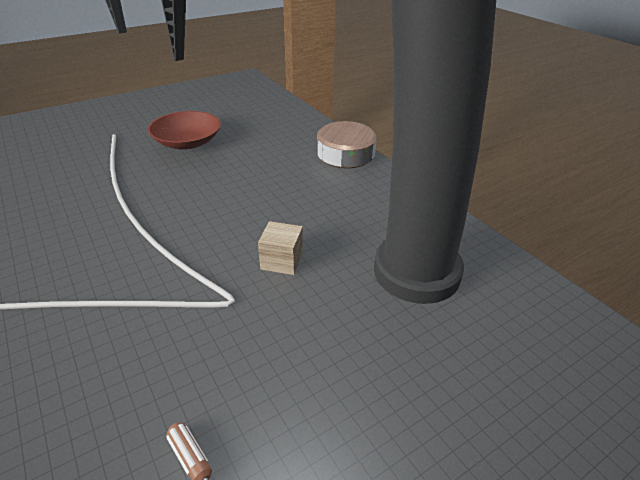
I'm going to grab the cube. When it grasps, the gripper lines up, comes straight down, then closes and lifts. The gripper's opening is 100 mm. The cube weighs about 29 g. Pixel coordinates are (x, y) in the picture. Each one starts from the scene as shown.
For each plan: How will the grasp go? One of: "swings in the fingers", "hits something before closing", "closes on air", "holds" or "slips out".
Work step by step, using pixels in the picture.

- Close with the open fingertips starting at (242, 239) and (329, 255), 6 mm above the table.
Way in: clear.
The fingers overlap it by 30 mm from their tips.
Width at the pads: 36 mm
Once gripped, the pads press on it head-on.
Weight: about 29 g
Center of mass: (281, 247), 17 mm horizontally from the middle of where it's gripped
The pads can hold that.
Answer: holds

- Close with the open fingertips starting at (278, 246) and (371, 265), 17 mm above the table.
Way in: a finger hits the cube at (276, 230).
Answer: hits something before closing

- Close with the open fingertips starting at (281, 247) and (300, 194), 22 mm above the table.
Way in: a finger hits the cube at (276, 238).
Answer: hits something before closing

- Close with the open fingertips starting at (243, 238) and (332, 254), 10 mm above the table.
Way in: clear.
The fingers overlap it by 26 mm from their tips.
Width at the pads: 36 mm
Once gripped, the pads press on it head-on.
Weight: about 29 g
Center of mass: (281, 247), 13 mm horizontally from the middle of where it's gripped
The pads can hold that.
Answer: holds

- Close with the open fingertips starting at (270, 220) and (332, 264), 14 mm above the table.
Way in: clear.
The fingers overlap it by 22 mm from their tips.
They meet a corner or a slope.
That's too steep for friction to hold.
Answer: slips out
